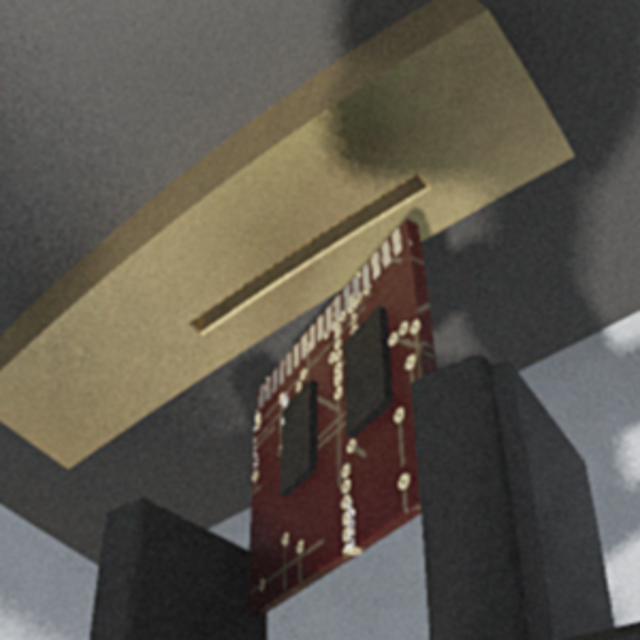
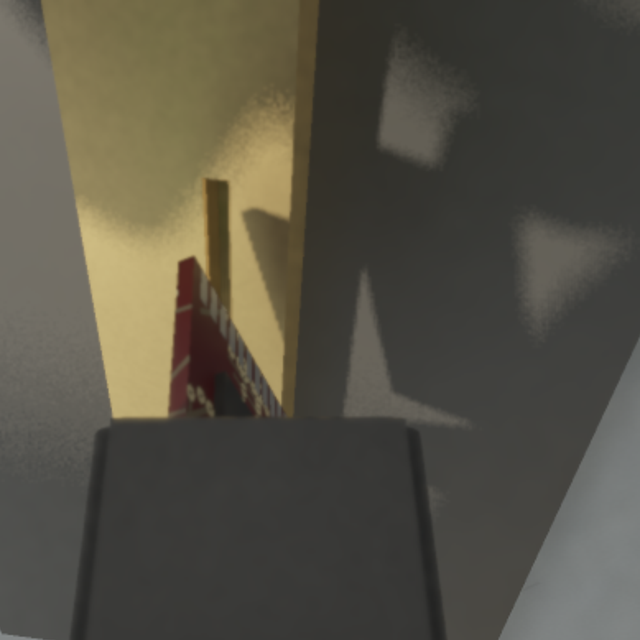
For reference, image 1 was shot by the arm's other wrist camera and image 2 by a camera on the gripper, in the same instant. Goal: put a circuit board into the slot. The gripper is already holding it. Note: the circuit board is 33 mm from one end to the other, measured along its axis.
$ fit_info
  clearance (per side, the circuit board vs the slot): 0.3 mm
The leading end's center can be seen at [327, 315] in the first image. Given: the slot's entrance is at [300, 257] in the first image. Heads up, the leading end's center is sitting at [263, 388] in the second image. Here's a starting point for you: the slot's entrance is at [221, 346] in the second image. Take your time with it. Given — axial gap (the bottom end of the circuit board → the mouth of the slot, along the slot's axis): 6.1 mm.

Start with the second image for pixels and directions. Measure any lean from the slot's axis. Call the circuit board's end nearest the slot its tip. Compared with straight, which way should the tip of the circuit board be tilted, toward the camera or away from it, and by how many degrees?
Away from the camera, 5°
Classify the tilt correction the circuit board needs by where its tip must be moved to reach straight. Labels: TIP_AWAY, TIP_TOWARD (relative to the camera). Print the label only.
TIP_AWAY
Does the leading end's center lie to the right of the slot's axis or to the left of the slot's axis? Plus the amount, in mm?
Right, 5.6 mm
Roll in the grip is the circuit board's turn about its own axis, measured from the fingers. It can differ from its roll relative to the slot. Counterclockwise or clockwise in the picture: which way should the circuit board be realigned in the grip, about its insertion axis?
clockwise
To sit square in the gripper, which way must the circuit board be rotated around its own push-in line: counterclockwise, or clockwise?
It must be rotated clockwise, by 23 degrees.
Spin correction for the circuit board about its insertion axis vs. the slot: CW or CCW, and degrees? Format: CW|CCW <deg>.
CW 23
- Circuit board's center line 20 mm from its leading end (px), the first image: [328, 454]
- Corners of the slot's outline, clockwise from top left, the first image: [190, 323], [417, 175], [427, 188], [201, 333]
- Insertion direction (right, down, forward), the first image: [-0.01, -0.76, 0.65]
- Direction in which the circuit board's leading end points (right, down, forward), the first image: [0.00, -0.87, 0.49]
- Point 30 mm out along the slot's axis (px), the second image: [160, 555]
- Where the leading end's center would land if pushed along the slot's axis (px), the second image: [272, 352]
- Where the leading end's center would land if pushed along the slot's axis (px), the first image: [326, 288]
